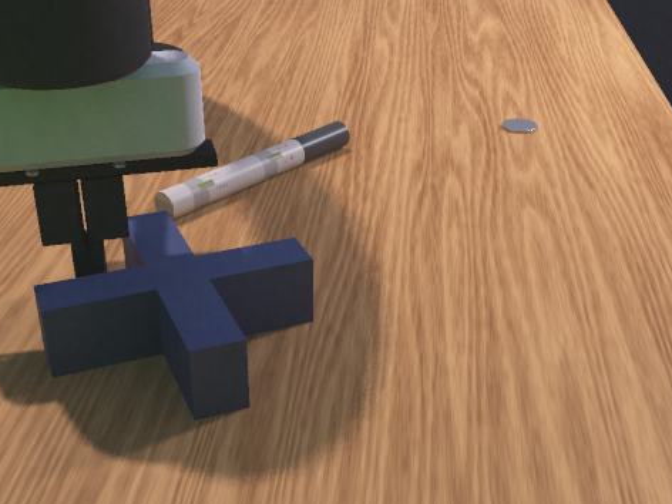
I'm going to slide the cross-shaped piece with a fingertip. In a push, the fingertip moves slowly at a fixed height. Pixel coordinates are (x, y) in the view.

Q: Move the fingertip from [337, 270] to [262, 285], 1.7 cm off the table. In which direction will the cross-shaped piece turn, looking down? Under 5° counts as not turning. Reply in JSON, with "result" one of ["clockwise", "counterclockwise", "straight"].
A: {"result": "straight"}
